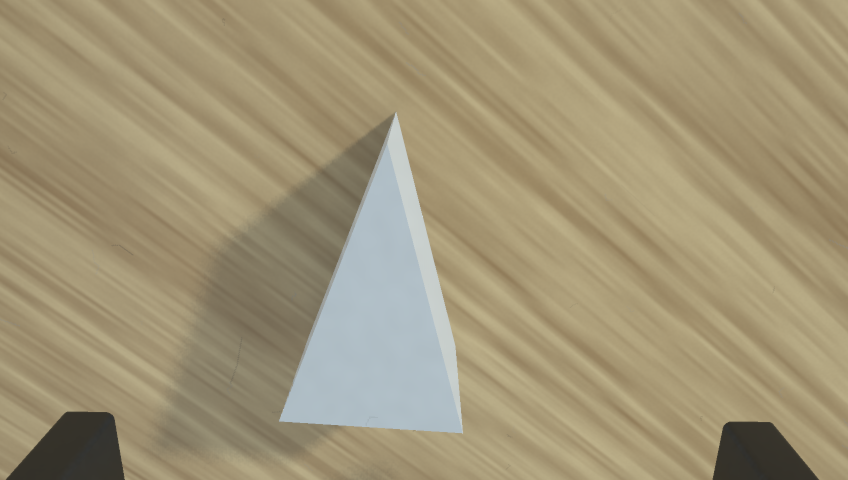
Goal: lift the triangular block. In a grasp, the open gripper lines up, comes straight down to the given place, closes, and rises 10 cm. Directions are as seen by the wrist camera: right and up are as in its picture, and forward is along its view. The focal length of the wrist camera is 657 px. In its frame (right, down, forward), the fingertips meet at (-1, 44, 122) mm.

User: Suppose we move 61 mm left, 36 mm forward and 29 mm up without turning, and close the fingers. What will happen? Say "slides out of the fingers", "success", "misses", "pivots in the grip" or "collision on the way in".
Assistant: collision on the way in

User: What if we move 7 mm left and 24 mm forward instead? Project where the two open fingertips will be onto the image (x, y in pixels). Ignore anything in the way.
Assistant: (141, 432) and (630, 439)

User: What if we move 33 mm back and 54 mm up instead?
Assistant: (13, 157) and (817, 170)
